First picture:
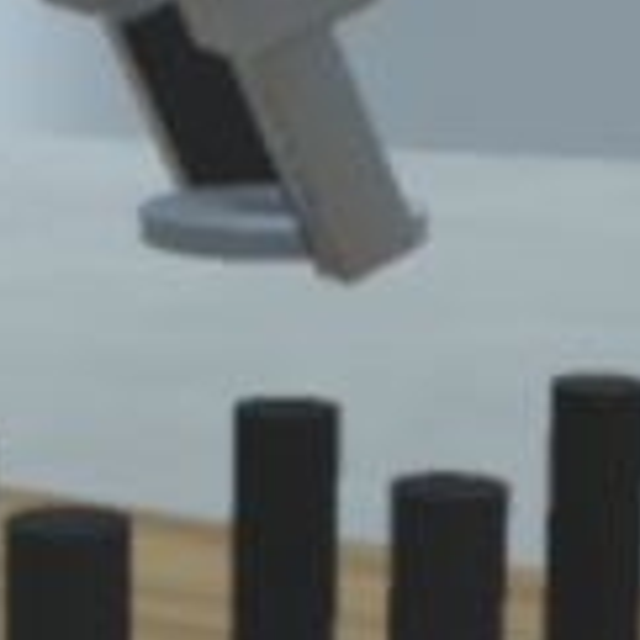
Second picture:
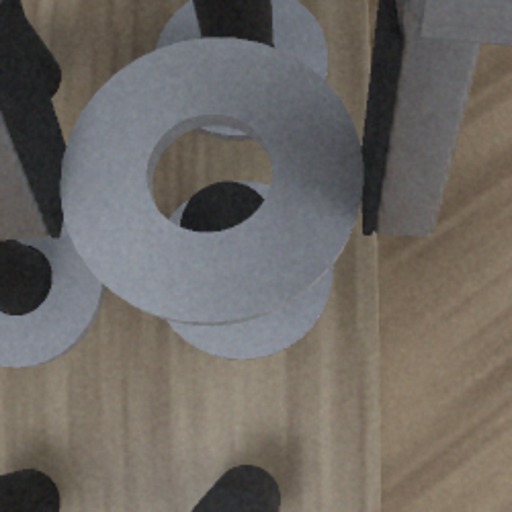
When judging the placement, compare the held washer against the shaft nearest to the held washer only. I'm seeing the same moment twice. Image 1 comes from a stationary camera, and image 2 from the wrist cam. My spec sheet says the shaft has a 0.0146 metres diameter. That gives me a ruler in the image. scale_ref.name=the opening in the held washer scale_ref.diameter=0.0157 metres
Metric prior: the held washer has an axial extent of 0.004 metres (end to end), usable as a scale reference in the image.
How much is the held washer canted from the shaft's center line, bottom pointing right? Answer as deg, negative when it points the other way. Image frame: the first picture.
1
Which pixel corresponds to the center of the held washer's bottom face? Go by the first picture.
(284, 238)
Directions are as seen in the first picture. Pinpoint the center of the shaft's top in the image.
(287, 406)
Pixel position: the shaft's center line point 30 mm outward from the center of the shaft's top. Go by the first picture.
(290, 184)
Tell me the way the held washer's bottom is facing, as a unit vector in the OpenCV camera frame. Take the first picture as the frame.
[-0.02, 0.97, 0.24]
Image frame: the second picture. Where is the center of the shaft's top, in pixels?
(226, 225)
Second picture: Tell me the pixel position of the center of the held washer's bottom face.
(212, 181)
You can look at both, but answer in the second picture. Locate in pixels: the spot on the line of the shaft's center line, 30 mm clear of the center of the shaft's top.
(206, 172)
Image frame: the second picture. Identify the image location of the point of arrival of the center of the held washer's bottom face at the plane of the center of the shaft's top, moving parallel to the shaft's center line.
(226, 220)
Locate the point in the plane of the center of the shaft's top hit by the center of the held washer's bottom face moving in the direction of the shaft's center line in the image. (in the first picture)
(281, 406)
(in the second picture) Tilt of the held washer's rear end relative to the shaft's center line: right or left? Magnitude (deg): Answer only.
0 degrees
